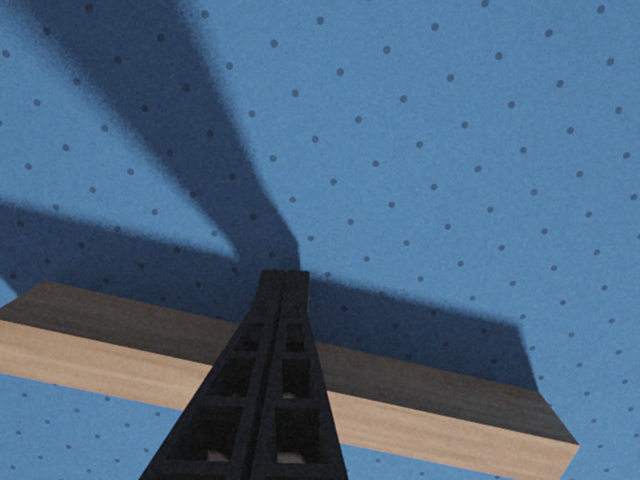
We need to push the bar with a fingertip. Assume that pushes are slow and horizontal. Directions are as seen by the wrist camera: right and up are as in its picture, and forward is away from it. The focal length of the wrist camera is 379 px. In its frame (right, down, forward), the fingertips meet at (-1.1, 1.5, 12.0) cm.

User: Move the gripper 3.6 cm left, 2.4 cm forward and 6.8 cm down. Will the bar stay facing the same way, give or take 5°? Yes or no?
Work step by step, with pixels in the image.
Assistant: The push goes from (286, 288) to (196, 460).
In the image, it goes mostly down.
The center of mass is at (296, 382). Projected to the push's height, it's at (297, 368).
The push's line passes left of the center of mass.
Pushing down, left of the center of mass, turns it counterclockwise.
Answer: No
